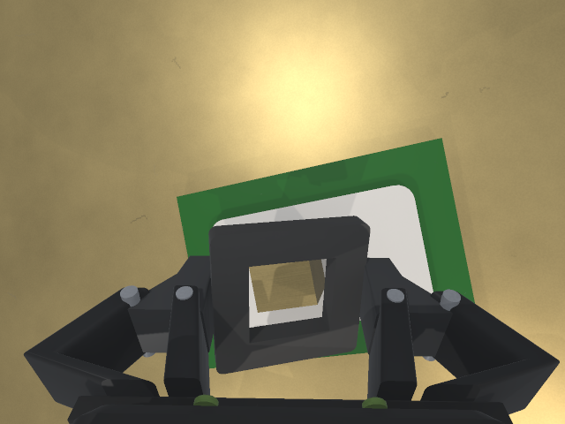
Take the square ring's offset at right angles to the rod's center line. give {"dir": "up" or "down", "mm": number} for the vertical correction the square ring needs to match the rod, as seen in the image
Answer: {"dir": "down", "mm": 3.4}
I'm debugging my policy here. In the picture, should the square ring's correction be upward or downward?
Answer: Downward
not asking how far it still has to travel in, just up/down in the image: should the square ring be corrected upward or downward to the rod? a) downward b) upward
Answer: a
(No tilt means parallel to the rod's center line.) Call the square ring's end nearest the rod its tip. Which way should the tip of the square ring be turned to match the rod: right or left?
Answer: Right
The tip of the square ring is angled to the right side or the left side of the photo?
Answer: It is angled to the left side.
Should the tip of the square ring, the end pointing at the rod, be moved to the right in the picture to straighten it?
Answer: Yes
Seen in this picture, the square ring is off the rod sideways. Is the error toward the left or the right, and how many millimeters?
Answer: Toward the right, 8.3 mm
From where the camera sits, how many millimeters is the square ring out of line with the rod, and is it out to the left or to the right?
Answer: 8.3 mm, to the right
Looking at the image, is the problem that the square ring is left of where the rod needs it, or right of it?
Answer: It's right of it.
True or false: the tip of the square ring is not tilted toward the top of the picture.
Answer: False
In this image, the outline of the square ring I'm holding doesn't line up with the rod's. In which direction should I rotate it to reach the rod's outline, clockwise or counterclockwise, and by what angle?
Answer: Counterclockwise, 12°.
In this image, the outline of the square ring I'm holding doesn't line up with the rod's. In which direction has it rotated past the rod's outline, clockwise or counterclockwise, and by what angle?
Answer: Clockwise, 12°.
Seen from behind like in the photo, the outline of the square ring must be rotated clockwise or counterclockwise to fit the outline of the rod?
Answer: counterclockwise
